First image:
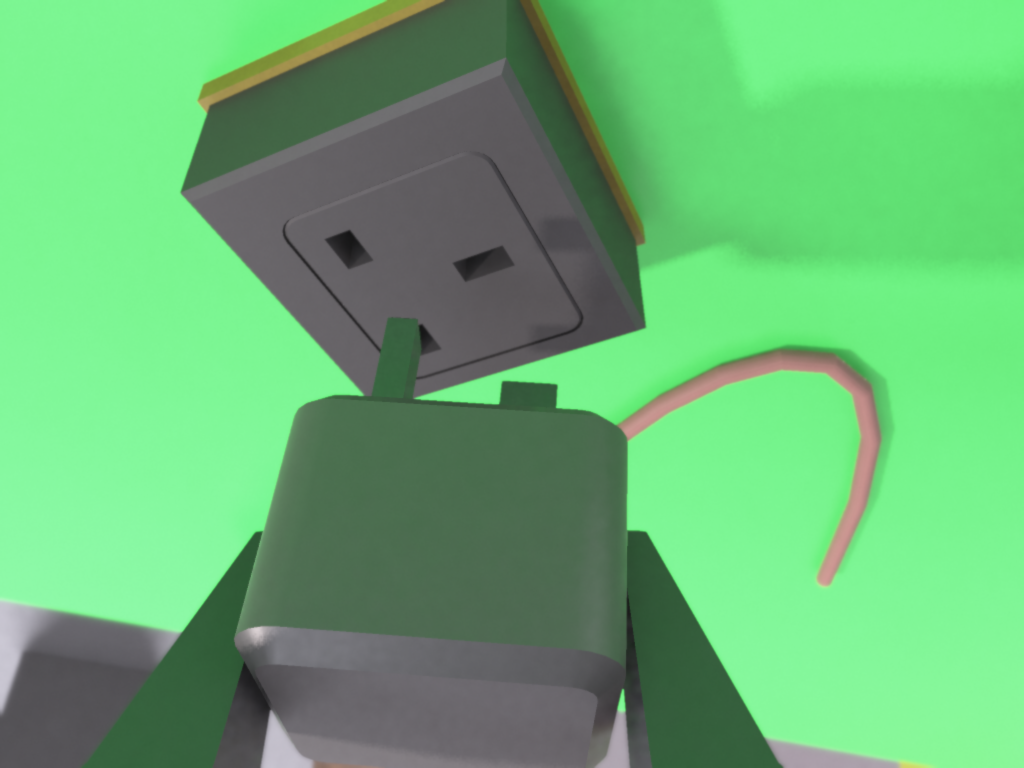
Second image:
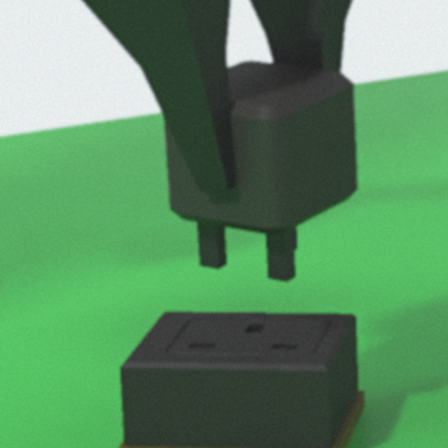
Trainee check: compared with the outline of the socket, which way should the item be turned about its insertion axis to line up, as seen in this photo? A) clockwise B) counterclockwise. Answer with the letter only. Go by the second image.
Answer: B
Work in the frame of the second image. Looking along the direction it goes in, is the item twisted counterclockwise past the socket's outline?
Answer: No.
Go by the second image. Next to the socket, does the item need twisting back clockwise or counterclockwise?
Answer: counterclockwise
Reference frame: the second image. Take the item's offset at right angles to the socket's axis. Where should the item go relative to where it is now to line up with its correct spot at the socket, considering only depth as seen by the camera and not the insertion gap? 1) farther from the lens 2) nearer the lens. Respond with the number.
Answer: 2
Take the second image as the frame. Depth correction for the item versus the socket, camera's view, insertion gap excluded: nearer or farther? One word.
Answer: nearer
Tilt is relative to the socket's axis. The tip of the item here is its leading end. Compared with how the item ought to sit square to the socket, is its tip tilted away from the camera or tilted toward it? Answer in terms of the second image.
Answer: Away from the camera
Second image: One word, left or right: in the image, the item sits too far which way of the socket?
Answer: right
